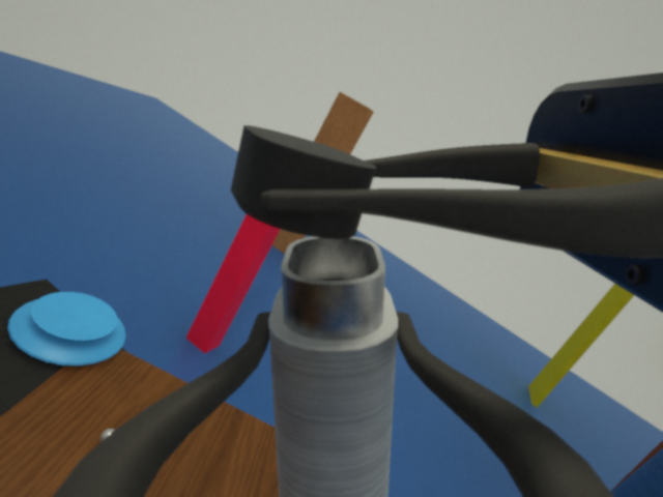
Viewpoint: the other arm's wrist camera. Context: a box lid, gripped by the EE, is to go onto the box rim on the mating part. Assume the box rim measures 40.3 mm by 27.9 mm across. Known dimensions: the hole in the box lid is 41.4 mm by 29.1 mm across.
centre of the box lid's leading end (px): (291,209)
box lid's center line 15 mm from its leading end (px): (304,155)
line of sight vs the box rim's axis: 70°
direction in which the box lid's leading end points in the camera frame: [-0.27, 0.92, 0.29]
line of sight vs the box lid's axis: 77°
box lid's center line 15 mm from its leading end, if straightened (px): (289,153)
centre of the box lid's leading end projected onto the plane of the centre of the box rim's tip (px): (292,256)

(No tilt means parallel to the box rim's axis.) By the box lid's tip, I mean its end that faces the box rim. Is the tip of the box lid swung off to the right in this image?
No.

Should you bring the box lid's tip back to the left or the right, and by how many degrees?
The right, 16°

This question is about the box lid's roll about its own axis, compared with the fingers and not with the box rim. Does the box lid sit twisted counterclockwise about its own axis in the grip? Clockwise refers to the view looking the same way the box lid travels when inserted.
yes

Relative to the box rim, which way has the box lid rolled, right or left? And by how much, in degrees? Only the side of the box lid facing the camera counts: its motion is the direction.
right, 21°

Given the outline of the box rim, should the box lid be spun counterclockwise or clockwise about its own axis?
clockwise

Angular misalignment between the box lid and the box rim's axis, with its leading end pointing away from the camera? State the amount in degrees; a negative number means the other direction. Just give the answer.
0

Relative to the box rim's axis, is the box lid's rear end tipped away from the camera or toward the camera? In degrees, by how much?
0°
